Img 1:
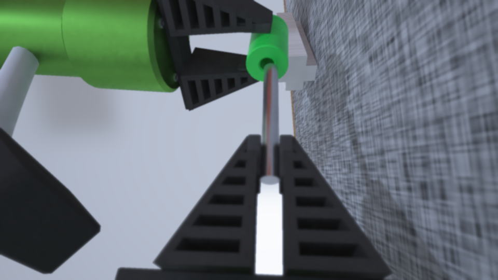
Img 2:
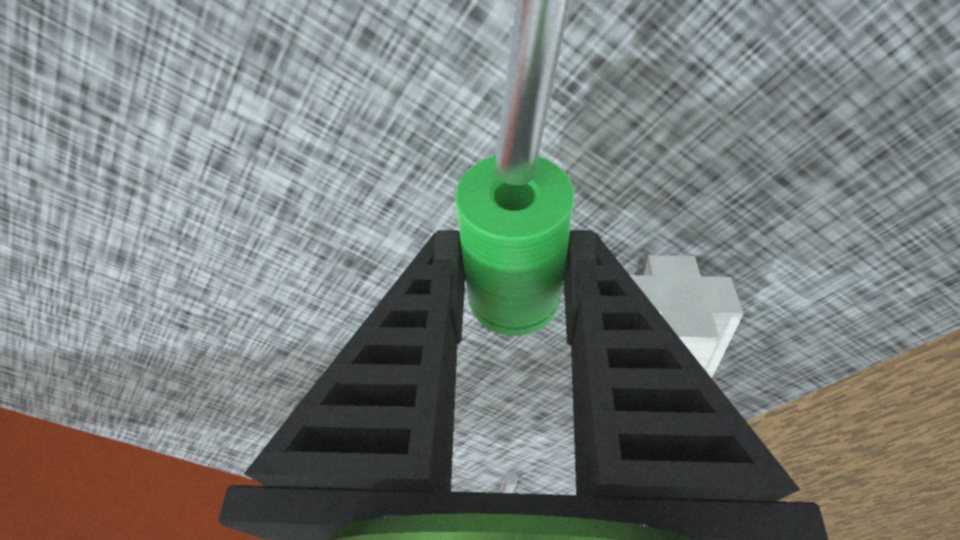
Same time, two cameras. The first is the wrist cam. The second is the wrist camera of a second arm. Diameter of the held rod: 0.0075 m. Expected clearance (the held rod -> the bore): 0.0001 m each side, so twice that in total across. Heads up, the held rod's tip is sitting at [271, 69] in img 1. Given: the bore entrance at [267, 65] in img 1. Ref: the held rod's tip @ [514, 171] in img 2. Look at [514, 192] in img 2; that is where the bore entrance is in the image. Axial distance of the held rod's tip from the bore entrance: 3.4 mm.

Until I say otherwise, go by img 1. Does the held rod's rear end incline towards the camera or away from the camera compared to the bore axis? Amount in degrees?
7° away
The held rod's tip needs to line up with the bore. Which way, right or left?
Left
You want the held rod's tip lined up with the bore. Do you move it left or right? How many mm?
2 mm left
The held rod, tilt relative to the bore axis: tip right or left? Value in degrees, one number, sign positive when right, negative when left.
-2
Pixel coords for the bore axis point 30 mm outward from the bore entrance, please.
[263, 101]
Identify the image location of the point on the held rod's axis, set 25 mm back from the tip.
[270, 104]
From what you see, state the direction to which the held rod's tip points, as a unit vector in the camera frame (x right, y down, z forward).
[0.05, -0.81, 0.58]
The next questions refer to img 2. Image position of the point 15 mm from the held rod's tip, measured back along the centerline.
[526, 103]
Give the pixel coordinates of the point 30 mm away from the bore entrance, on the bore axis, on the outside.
[514, 48]
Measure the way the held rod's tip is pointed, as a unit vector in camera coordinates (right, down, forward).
[-0.07, 0.60, 0.80]
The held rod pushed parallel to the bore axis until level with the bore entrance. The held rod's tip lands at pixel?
[514, 183]
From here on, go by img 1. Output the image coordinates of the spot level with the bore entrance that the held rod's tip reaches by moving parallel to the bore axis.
[271, 65]
